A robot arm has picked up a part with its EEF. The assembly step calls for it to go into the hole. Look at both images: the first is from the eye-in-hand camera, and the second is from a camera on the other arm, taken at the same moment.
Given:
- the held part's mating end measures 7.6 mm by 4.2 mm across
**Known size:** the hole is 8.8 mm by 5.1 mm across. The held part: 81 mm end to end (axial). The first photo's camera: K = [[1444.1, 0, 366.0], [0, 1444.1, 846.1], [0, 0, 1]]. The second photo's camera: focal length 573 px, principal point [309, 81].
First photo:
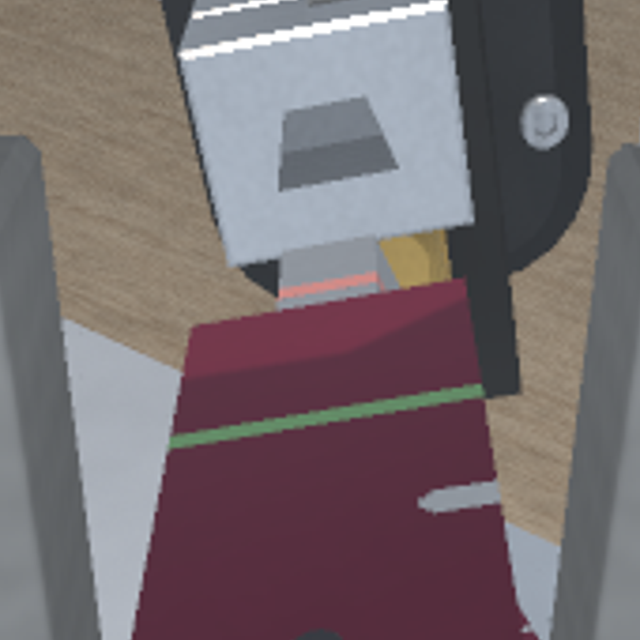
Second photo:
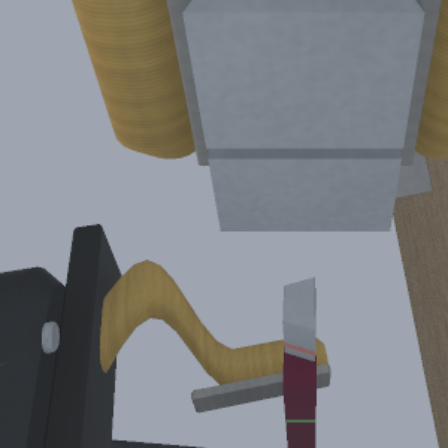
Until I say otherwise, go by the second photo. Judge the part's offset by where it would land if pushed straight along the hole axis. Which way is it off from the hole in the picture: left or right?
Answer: Left

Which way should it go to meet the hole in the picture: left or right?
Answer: Right

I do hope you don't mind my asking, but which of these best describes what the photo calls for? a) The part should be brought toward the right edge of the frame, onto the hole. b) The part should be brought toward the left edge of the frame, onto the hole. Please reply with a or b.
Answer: a
